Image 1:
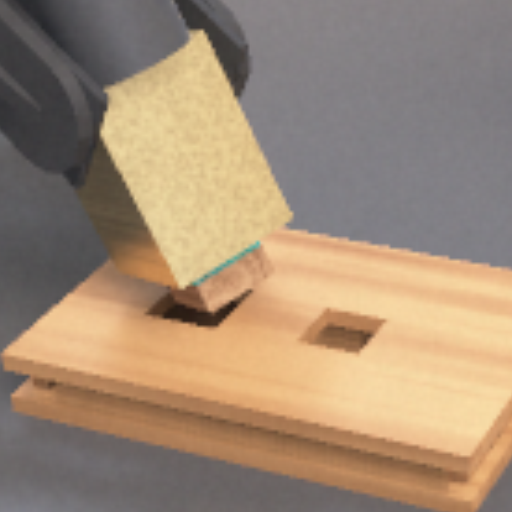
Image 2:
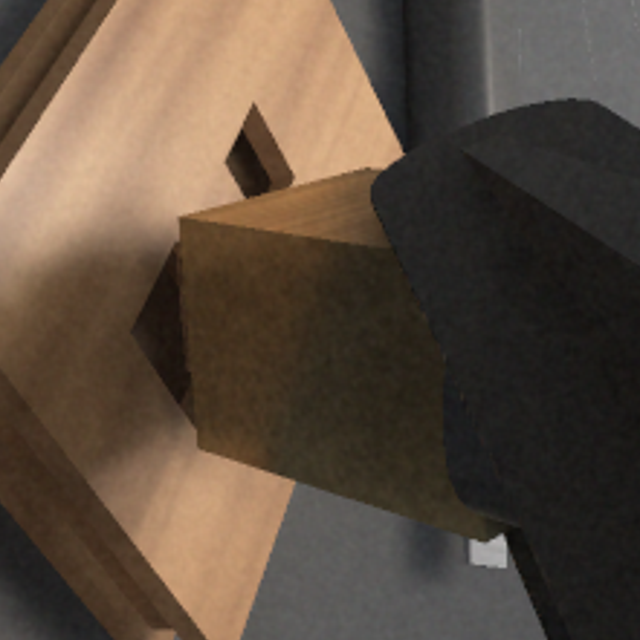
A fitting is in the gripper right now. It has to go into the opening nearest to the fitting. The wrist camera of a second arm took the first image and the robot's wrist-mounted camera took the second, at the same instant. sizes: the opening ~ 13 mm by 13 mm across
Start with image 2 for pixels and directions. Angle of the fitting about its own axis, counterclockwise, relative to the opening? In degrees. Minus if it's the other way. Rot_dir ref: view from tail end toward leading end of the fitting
-29.7

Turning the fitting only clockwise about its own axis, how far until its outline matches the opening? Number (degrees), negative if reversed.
-29.7

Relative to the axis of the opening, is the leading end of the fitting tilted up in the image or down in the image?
up

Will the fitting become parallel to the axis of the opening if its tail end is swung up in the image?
yes

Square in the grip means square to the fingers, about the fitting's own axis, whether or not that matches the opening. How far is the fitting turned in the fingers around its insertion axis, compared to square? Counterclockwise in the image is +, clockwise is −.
-15.6°

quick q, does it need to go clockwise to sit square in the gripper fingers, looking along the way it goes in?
no

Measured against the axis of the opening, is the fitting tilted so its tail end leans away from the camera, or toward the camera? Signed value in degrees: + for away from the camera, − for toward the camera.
-16.1

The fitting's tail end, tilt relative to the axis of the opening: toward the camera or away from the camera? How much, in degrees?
toward, 16.1 degrees

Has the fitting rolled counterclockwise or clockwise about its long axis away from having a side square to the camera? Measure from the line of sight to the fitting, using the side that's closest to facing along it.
counterclockwise

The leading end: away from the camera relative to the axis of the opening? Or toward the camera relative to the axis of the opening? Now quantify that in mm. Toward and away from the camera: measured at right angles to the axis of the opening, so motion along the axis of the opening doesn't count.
away, 3.5 mm
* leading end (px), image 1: (225, 288)
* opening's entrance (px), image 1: (200, 302)
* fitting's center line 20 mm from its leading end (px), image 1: (169, 177)
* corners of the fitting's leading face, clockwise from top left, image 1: (179, 303), (239, 265), (272, 273), (211, 313)
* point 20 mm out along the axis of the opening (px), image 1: (184, 190)
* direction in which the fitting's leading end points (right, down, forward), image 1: [0.37, 0.81, 0.46]
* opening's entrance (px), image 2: (185, 333)
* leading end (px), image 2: (226, 291)
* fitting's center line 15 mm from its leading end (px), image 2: (342, 314)
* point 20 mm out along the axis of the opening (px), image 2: (373, 306)
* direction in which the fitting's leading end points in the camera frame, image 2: [-0.68, -0.16, 0.72]
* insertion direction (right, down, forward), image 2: [-0.84, 0.12, 0.53]
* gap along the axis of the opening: 3.2 mm
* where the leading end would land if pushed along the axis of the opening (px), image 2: (199, 295)
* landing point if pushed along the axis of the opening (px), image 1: (228, 305)

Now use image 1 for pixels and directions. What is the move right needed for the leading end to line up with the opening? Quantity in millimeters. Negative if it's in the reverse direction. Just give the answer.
-4.3

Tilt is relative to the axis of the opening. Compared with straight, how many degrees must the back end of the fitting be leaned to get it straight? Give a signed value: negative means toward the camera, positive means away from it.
-10.9°

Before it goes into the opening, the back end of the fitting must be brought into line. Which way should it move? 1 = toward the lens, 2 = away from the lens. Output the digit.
1

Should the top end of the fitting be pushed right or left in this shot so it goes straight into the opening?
Right.

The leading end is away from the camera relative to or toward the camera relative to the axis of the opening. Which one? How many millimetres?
toward, 2.3 mm
